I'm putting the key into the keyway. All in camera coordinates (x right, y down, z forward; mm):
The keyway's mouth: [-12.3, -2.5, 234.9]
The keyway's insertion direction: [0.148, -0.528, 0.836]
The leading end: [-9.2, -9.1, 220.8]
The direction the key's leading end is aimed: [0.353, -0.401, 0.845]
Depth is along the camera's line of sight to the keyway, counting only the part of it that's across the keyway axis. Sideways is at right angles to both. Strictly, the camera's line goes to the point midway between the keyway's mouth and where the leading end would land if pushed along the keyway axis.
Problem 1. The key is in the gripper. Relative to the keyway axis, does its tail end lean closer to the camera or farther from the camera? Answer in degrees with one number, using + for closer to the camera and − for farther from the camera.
+2

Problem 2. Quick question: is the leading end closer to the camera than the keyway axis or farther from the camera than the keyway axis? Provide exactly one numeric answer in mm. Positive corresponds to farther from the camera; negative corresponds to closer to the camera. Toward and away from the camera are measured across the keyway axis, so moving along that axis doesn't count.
-14

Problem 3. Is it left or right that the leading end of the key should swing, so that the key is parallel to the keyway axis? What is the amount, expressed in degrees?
14 degrees left
